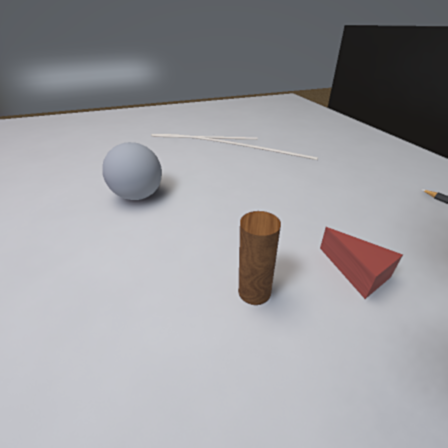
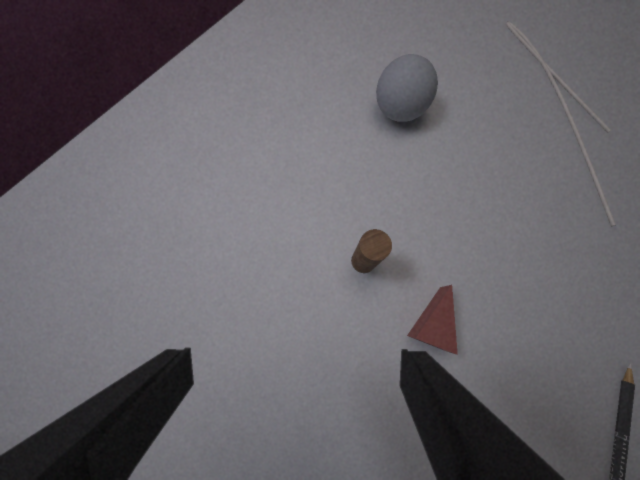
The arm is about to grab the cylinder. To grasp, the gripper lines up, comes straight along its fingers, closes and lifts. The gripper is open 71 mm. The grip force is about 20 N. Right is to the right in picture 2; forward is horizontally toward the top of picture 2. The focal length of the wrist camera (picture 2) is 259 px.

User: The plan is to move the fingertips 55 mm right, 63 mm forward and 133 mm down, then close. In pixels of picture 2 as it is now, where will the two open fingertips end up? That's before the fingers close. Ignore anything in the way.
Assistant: (335, 260) and (414, 260)

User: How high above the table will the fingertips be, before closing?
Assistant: 46 mm

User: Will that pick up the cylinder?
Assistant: Yes
